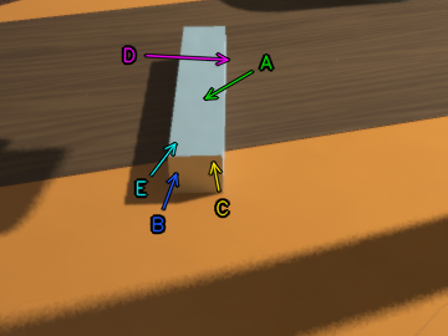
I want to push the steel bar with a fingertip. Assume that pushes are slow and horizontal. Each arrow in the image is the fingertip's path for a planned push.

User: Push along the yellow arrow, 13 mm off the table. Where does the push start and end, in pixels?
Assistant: From (218, 190) to (213, 163)

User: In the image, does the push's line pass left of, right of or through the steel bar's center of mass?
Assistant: Through it

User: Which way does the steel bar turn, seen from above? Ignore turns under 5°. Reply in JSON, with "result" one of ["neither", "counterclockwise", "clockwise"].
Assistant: {"result": "neither"}
